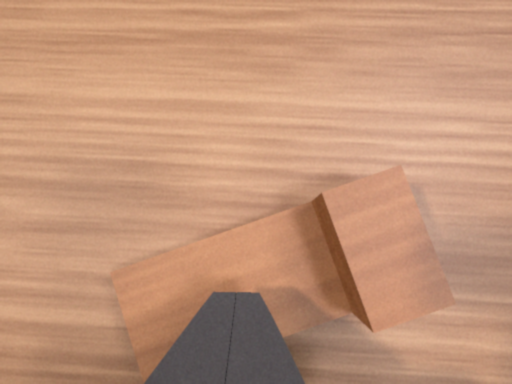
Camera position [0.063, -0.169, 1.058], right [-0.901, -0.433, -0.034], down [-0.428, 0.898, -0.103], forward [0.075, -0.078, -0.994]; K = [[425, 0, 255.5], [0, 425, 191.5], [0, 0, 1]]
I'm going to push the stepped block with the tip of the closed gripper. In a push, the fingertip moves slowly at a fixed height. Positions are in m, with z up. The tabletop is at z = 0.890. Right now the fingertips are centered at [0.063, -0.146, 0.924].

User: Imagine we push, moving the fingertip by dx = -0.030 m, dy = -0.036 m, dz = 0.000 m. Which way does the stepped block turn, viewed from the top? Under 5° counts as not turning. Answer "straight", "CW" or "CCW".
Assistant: straight
